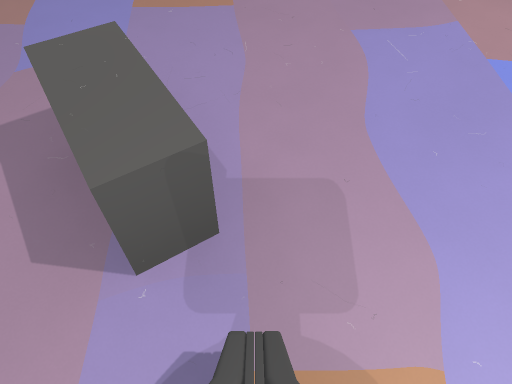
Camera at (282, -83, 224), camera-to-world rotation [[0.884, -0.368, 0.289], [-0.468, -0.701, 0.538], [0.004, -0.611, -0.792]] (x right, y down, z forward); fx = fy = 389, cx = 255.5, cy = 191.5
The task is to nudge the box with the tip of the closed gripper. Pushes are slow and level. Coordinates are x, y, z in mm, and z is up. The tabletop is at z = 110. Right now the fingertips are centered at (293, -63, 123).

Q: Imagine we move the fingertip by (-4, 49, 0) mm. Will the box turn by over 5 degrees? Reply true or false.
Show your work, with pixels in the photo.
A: The push goes from (254, 373) to (168, 226).
In the photo, it goes mostly up.
The center of mass is at (125, 143). Projected to the push's height, it's at (132, 162).
The push's line passes through the center of mass.
Pushing up, through the center of mass, slides it with almost no turn.
Answer: false
